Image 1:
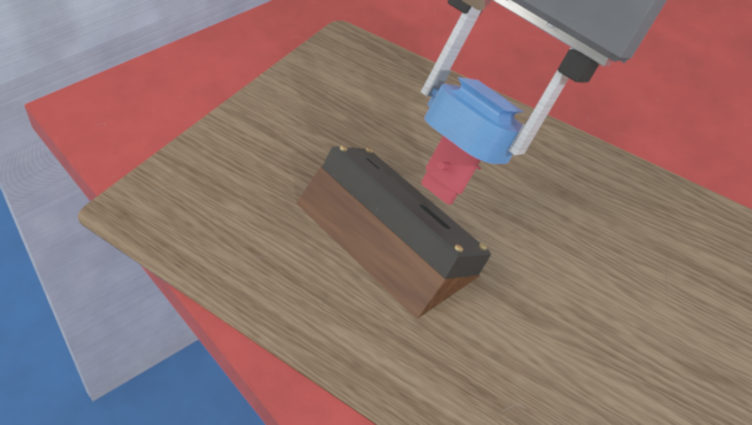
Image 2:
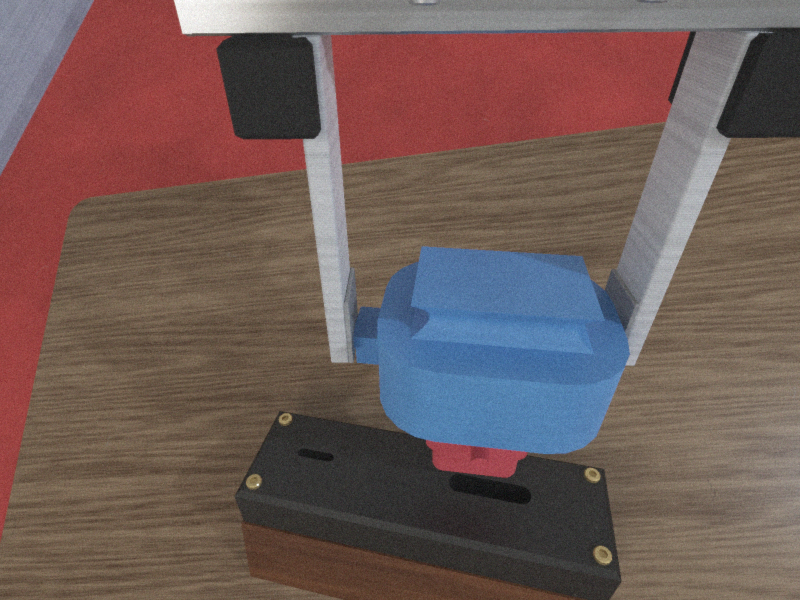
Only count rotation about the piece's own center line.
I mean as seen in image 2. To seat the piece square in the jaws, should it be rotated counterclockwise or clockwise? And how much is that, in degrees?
counterclockwise, 7°
